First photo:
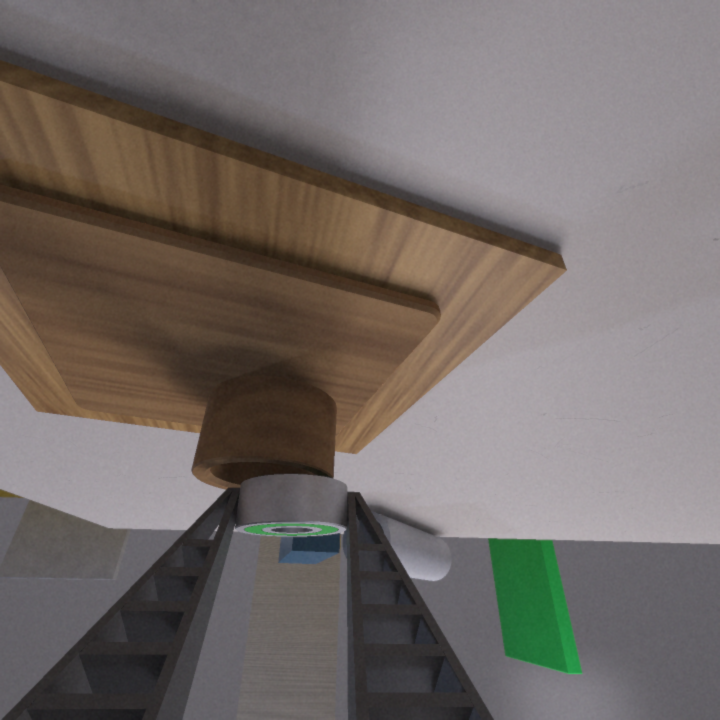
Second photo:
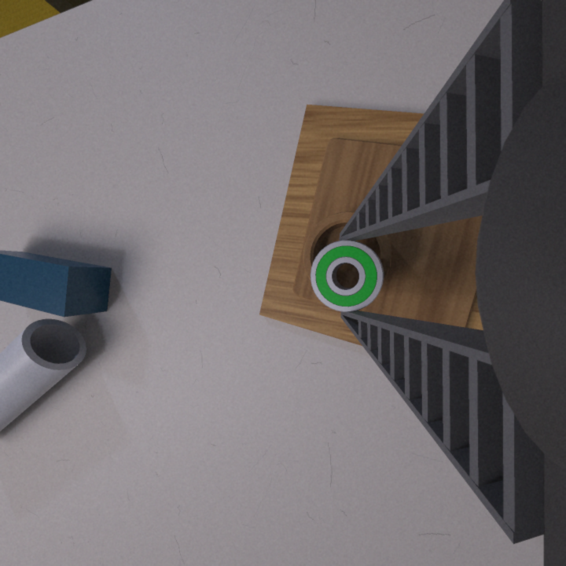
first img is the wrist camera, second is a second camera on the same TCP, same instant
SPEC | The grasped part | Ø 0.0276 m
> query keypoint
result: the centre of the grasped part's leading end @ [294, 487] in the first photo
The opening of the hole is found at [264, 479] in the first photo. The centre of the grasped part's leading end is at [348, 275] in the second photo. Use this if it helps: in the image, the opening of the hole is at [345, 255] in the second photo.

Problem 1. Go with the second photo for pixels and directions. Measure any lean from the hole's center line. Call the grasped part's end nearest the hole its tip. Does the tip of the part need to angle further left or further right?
Further left

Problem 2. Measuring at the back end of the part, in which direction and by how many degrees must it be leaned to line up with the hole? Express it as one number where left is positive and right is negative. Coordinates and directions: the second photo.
-2°

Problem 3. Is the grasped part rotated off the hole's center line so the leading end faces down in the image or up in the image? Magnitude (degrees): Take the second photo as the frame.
up, 2°

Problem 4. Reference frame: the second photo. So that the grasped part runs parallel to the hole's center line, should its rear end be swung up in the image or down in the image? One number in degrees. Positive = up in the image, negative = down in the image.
2

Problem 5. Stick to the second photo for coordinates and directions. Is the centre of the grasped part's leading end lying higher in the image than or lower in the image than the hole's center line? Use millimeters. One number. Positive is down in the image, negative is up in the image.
8.3

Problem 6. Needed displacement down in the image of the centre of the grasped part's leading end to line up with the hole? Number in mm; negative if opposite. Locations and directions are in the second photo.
-8.3
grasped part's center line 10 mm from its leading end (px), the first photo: [292, 528]
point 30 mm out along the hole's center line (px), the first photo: [245, 612]
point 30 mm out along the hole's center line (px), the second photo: [334, 250]
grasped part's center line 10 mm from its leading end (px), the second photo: [345, 276]
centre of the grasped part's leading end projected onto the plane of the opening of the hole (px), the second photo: [349, 275]
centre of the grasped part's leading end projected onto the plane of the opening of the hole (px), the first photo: [295, 479]

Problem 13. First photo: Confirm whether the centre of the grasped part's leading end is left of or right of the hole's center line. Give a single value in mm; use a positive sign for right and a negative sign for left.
8.2

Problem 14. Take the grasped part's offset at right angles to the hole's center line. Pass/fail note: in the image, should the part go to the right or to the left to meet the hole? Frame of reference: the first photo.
To the left
